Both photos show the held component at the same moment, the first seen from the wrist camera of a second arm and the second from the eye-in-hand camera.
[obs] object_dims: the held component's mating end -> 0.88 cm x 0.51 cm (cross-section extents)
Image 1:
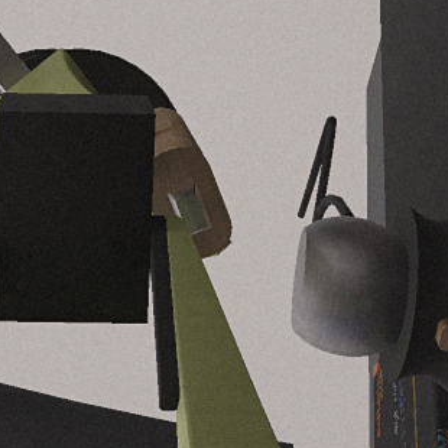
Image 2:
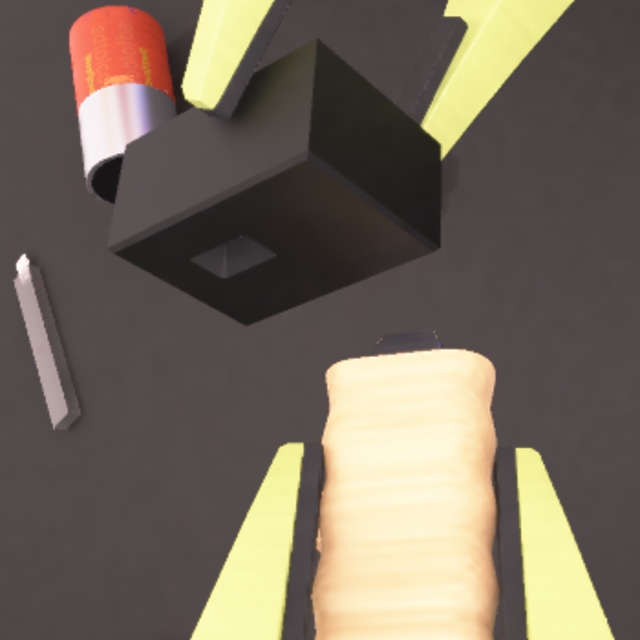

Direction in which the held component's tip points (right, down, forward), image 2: [0.00, -0.88, 0.48]
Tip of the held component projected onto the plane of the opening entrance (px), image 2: (412, 309)
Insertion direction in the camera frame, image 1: [0.01, 0.21, -0.98]
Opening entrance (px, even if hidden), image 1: (61, 162)
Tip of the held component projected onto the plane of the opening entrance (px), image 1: (194, 221)
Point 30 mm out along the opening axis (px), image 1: (64, 124)
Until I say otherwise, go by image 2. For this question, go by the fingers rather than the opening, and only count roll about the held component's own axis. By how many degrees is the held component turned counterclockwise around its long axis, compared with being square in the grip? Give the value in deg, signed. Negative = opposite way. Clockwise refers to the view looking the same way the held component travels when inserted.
+15.3
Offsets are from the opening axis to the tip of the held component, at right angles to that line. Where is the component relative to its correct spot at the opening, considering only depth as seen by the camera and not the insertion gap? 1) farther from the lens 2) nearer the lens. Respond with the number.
1
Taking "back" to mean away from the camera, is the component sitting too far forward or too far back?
too far back
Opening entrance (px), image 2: (233, 257)
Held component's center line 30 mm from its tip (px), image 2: (406, 572)
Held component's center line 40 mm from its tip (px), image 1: (167, 156)
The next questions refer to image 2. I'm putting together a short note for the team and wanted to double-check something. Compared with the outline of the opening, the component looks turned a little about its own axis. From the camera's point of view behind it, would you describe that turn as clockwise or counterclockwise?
Clockwise
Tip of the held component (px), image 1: (191, 213)
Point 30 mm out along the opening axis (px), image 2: (205, 498)
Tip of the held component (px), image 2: (411, 338)
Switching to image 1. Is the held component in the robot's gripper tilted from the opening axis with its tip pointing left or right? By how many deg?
0.0 deg
